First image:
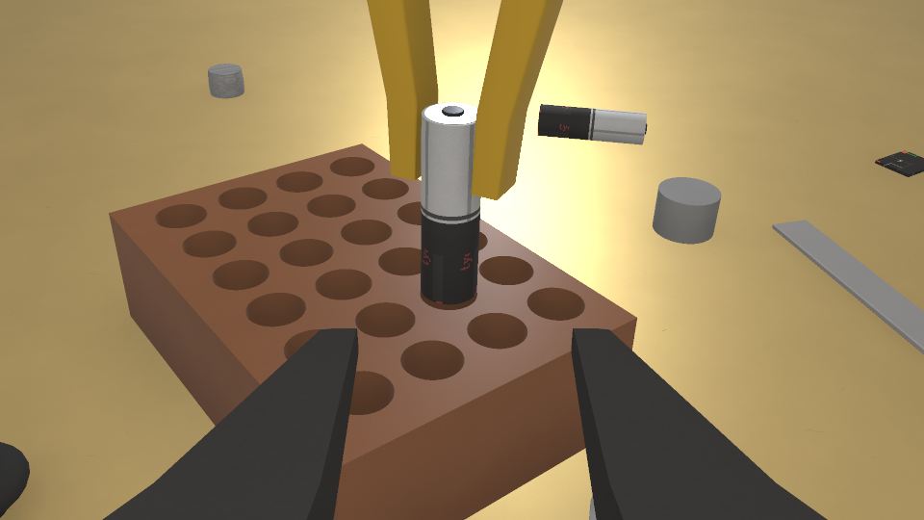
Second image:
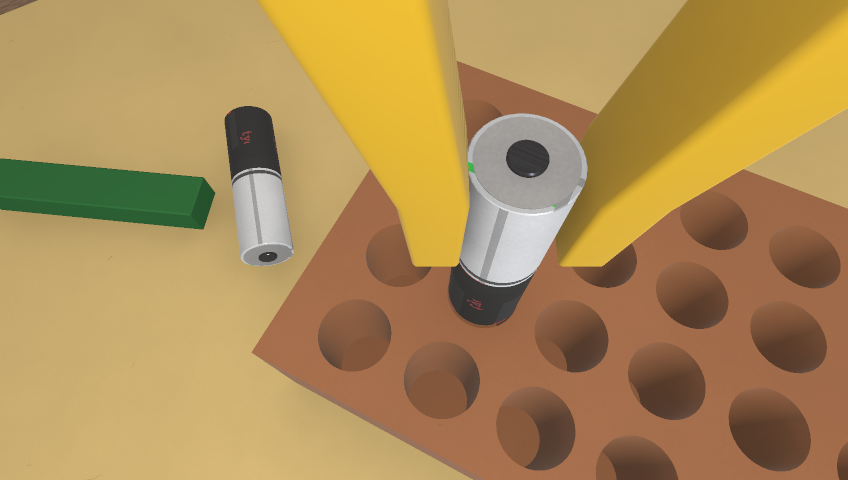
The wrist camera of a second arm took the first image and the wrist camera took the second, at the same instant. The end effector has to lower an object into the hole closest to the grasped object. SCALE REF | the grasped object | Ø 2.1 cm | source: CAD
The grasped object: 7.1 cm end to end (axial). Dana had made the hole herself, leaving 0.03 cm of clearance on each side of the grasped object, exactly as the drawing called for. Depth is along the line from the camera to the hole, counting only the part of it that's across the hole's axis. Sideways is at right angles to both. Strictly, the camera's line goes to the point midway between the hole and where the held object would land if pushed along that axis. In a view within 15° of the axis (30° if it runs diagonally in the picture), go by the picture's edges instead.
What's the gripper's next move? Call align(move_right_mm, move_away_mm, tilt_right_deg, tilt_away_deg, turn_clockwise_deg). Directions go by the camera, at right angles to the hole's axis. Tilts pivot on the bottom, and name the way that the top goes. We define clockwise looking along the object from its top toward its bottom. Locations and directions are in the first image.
align(0.0, 0.0, 0, 0, 0)
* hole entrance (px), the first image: [448, 293]
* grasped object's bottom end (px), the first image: [448, 289]
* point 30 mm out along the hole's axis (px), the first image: [450, 223]
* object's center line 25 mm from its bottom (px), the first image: [450, 231]
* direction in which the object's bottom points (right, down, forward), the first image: [-0.03, 0.85, 0.53]
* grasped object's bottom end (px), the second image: [483, 291]
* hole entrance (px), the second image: [482, 293]
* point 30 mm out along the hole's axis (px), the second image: [495, 255]
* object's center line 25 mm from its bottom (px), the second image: [493, 259]
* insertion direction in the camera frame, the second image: [0.00, 0.42, 0.91]
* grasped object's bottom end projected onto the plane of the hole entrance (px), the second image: [482, 293]
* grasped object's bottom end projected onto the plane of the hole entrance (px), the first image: [448, 293]
